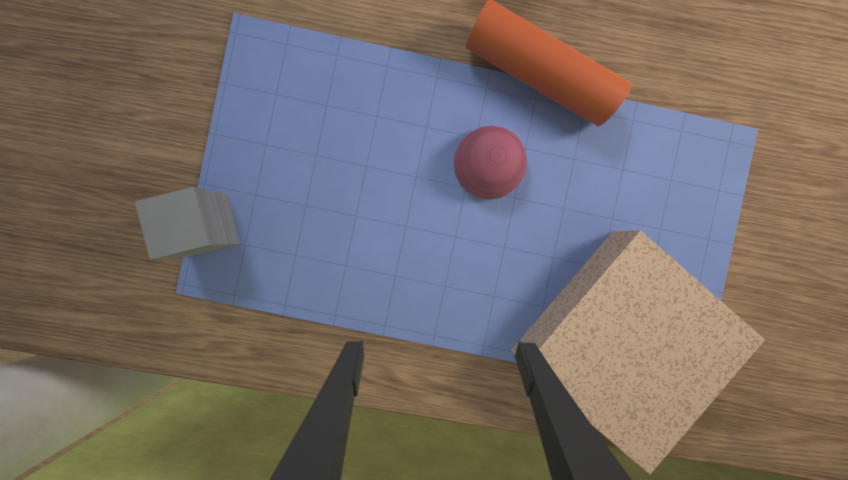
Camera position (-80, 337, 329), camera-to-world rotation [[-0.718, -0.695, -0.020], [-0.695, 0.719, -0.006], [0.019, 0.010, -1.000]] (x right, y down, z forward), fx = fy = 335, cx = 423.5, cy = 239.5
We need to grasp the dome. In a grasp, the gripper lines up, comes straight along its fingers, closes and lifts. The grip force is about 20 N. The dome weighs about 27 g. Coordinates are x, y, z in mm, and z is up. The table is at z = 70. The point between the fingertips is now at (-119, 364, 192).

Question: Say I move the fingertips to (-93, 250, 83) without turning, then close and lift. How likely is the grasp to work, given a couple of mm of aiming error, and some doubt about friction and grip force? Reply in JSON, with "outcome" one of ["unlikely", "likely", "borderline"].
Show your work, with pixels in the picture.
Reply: Open fingertips: (470, 162) and (555, 164)
Their height above the table: 13 mm
Way in: a finger hits the dome at (471, 172).
Answer: {"outcome": "unlikely"}
